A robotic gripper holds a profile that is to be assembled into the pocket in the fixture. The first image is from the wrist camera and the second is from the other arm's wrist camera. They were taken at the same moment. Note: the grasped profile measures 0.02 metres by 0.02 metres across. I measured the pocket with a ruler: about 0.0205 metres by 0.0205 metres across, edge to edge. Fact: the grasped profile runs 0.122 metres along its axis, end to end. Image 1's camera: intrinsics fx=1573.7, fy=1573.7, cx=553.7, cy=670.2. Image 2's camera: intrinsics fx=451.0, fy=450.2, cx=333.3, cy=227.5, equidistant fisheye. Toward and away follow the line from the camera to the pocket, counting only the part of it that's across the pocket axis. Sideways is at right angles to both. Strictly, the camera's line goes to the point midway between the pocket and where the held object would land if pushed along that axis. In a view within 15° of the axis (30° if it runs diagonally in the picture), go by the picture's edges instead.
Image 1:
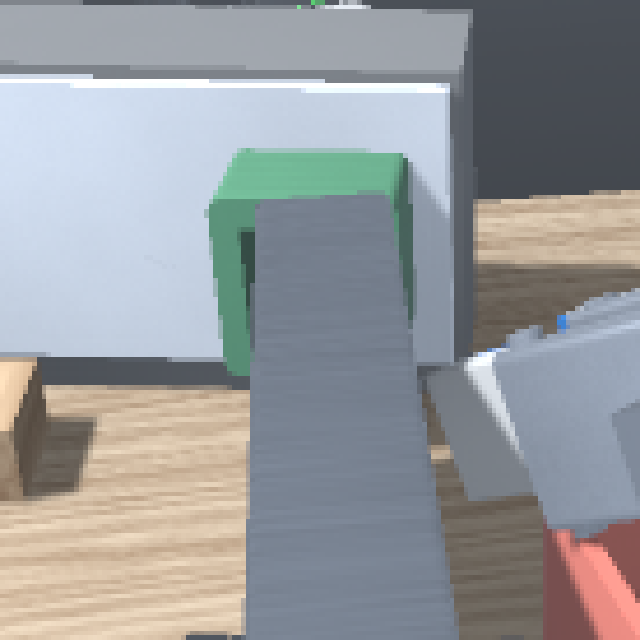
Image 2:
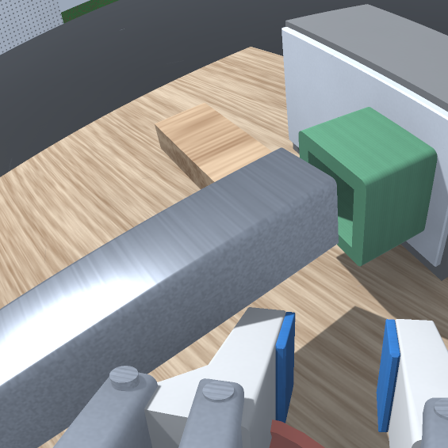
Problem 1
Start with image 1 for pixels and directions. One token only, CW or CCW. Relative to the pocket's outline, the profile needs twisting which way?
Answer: CW

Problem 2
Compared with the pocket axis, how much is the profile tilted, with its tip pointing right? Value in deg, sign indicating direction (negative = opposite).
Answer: -8

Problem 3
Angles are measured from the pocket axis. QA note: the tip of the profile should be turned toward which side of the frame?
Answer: Right

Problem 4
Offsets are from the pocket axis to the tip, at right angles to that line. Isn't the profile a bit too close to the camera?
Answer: Yes

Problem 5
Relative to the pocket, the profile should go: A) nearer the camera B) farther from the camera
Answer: B

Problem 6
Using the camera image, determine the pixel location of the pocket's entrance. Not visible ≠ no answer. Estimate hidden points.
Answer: (308, 292)

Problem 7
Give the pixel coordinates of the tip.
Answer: (329, 260)

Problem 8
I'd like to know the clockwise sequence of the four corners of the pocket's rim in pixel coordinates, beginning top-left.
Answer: (238, 229), (369, 231), (375, 352), (251, 349)

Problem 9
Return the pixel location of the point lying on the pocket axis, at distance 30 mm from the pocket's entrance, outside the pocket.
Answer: (281, 375)

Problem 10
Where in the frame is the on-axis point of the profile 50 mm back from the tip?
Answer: (339, 412)

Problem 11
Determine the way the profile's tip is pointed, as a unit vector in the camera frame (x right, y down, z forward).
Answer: [-0.14, -0.59, 0.79]

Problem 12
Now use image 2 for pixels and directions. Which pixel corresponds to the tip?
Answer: (308, 195)

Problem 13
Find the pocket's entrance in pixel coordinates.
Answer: (329, 199)

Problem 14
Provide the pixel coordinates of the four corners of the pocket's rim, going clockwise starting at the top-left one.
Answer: (307, 150), (353, 189), (351, 247), (310, 206)

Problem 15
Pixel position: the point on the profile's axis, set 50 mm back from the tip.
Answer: (124, 309)

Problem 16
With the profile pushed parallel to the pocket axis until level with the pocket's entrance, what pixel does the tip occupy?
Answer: (341, 181)

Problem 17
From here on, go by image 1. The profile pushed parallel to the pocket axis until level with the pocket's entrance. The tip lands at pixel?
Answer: (336, 236)
